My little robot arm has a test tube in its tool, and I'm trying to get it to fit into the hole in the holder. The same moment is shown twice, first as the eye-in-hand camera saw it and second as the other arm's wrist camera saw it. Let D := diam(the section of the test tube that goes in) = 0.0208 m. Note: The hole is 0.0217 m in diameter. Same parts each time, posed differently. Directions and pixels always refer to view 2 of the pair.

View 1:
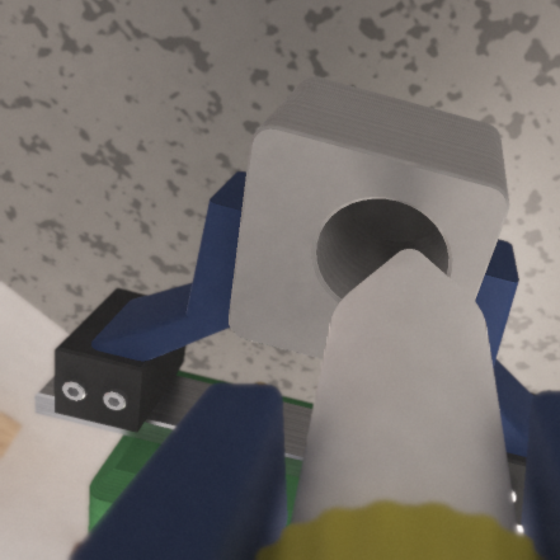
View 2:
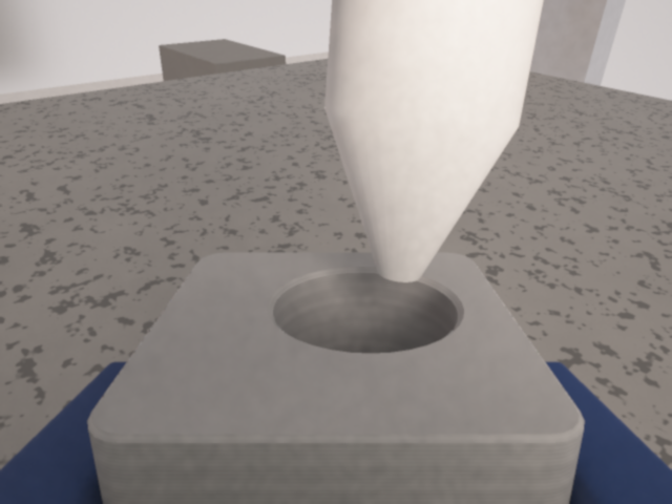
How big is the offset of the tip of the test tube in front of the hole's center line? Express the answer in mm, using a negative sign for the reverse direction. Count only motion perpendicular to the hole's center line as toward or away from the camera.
-3.0

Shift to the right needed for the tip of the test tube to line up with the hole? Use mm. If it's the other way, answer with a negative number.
-4.0

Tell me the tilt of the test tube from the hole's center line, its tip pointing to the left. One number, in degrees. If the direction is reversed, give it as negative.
4

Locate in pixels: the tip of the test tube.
(399, 273)

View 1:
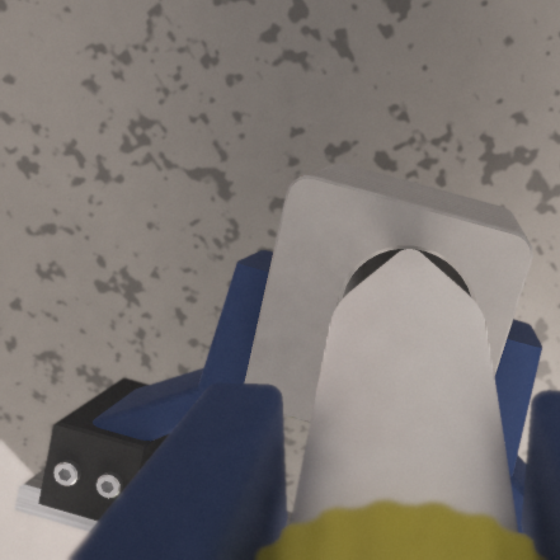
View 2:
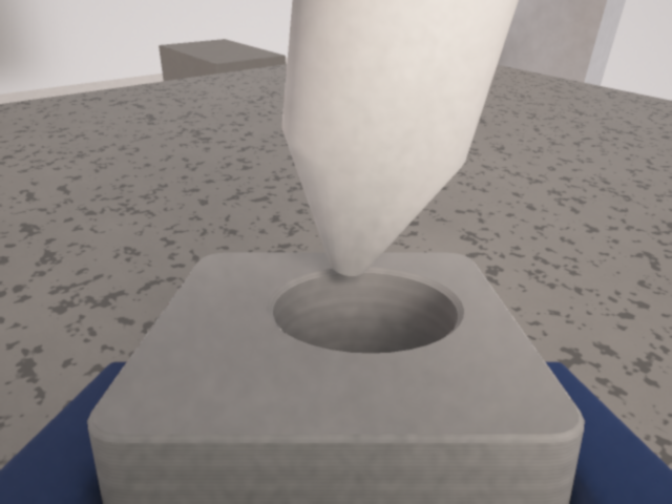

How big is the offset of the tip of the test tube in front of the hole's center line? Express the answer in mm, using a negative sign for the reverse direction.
-8.7

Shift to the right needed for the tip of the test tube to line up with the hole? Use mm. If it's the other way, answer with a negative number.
2.1

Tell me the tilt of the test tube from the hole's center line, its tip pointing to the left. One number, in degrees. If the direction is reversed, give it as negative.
9

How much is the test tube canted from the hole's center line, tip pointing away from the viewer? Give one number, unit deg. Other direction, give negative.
17

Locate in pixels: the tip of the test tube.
(348, 263)
